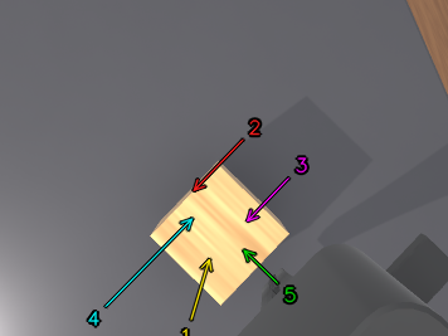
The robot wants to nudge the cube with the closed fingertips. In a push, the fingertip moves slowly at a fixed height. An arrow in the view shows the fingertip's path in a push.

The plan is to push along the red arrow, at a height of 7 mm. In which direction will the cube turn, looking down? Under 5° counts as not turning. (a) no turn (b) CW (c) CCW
c
